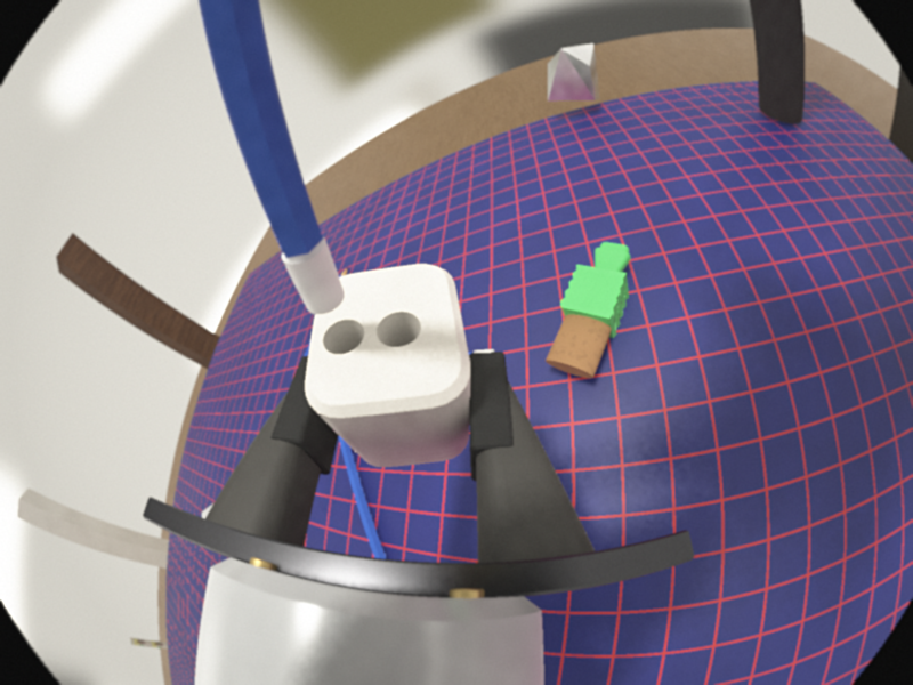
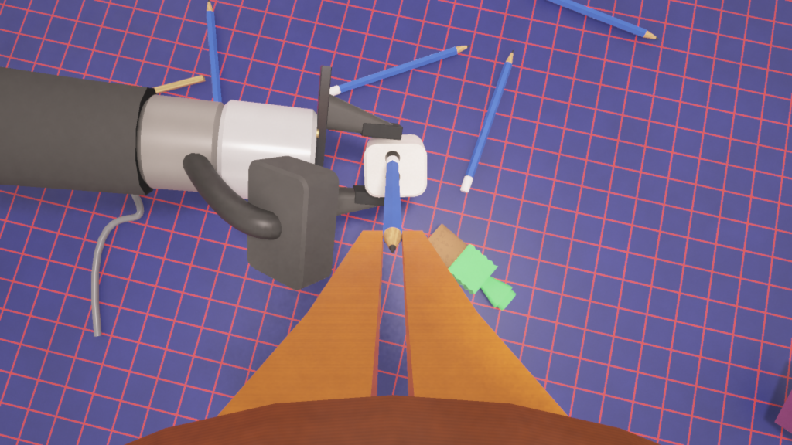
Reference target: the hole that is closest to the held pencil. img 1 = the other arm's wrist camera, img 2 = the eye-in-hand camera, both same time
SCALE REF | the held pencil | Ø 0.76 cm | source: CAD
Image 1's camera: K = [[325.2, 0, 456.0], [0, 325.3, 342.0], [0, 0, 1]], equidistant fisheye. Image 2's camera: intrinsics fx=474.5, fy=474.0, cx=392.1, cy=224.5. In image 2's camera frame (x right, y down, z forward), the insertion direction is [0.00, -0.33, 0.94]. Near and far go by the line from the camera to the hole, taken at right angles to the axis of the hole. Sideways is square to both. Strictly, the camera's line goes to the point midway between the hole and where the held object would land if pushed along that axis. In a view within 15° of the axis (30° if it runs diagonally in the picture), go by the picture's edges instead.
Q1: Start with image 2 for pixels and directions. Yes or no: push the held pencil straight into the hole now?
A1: Yes. It's lined up and straight, so guide it straight in.
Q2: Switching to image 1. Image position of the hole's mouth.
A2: [343, 336]
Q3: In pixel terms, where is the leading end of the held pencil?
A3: [327, 302]
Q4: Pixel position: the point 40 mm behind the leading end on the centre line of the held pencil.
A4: [246, 82]
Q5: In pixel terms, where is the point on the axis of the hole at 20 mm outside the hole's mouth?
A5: [309, 262]
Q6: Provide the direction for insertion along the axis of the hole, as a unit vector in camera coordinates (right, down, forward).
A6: [0.03, 0.59, 0.81]
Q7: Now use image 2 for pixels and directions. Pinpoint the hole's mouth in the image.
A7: [392, 158]
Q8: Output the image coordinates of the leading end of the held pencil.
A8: [392, 161]
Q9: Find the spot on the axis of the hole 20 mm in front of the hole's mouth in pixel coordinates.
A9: [392, 165]
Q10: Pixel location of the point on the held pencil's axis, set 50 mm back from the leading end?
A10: [392, 182]
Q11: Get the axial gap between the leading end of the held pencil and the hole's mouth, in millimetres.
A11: 10.3 mm
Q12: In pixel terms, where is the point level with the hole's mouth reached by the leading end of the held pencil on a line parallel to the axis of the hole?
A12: [392, 158]
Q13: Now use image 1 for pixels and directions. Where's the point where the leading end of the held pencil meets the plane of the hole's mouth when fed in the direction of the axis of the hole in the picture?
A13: [343, 336]
